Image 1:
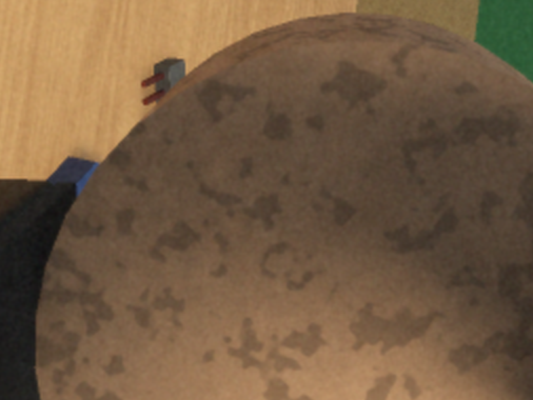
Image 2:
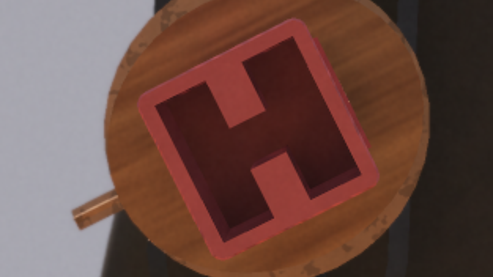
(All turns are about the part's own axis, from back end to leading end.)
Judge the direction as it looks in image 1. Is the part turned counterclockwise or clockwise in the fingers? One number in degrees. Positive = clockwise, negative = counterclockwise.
28.5
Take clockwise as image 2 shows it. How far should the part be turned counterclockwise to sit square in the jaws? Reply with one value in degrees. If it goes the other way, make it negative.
-28.5
